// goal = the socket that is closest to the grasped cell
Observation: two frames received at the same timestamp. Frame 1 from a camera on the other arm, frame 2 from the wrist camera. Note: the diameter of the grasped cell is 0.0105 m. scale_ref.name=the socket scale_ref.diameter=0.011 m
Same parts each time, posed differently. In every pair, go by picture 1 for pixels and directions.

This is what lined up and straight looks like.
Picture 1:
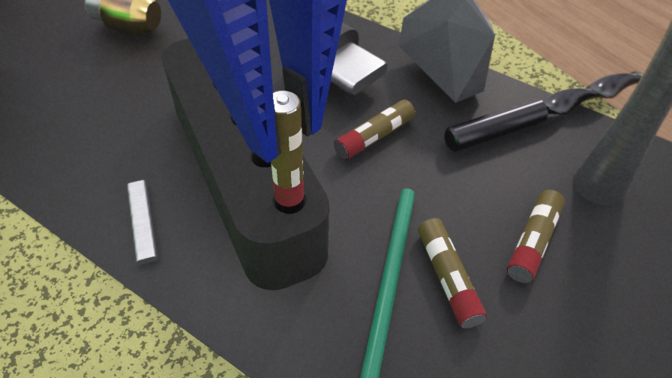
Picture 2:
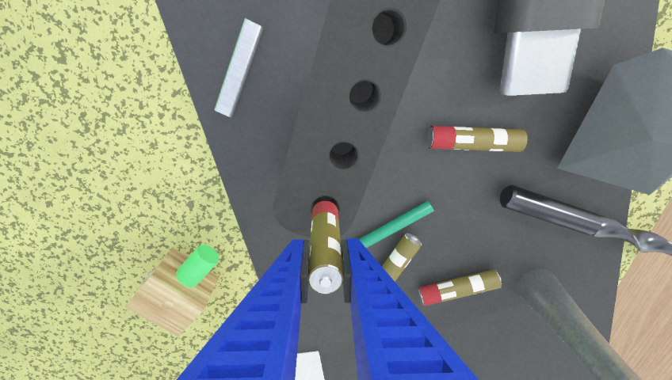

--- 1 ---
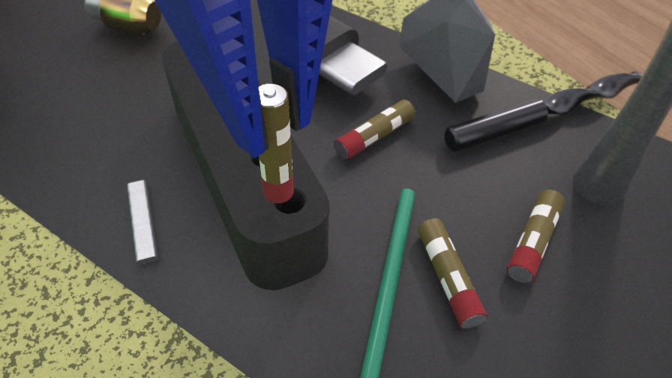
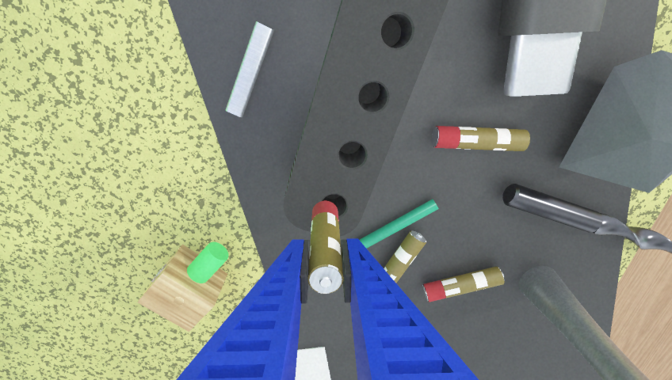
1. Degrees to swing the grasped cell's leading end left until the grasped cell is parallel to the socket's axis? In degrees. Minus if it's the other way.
-0.1
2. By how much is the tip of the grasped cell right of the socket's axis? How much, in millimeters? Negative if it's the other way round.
-4
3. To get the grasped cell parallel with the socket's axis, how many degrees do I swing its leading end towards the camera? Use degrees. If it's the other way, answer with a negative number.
0.0
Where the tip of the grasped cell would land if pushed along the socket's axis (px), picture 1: x=279, y=204
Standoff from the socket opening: 7 mm
